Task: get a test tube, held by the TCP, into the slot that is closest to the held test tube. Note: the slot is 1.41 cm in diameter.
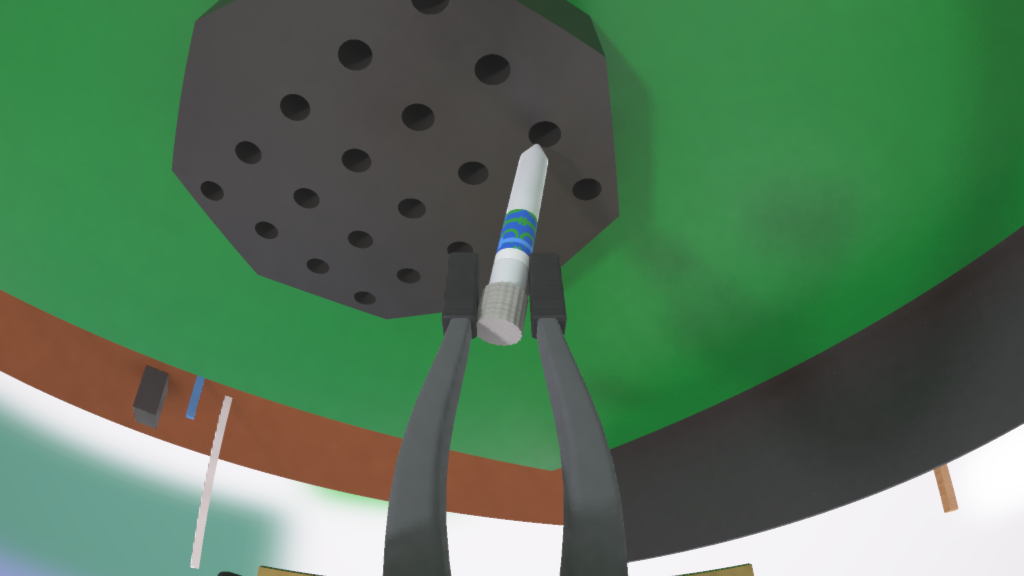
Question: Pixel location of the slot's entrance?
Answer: (544, 134)
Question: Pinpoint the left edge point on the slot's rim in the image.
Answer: (528, 136)
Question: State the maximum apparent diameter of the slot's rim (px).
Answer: 33 px
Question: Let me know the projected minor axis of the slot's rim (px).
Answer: 26 px
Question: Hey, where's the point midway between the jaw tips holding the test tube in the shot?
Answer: (504, 263)
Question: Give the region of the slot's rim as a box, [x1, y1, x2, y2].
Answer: [528, 121, 561, 147]
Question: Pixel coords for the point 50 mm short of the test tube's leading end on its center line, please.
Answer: (519, 228)
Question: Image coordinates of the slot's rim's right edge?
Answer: (561, 133)
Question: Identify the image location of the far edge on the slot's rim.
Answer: (545, 147)
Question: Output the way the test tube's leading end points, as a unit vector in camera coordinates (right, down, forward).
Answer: [0.16, -0.77, 0.62]
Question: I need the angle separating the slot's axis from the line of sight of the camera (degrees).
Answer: 35°
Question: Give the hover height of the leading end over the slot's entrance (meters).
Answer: 0.0066 m
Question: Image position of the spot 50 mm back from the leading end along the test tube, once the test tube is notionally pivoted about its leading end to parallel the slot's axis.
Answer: (543, 232)
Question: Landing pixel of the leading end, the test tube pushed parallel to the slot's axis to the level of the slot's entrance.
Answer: (536, 137)
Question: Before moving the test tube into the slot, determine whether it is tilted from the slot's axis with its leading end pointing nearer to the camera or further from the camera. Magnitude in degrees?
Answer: further, 3°
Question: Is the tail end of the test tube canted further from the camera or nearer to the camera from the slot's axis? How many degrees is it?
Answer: nearer, 3°
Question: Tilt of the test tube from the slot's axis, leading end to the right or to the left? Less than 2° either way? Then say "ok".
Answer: right
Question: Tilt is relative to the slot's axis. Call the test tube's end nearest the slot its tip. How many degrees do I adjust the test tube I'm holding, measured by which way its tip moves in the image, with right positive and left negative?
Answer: -9°
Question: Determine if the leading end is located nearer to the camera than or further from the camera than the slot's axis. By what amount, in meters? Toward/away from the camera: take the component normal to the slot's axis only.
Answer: further, 0.0013 m
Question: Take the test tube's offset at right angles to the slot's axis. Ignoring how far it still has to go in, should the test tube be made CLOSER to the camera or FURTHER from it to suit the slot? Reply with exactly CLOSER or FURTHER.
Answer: CLOSER
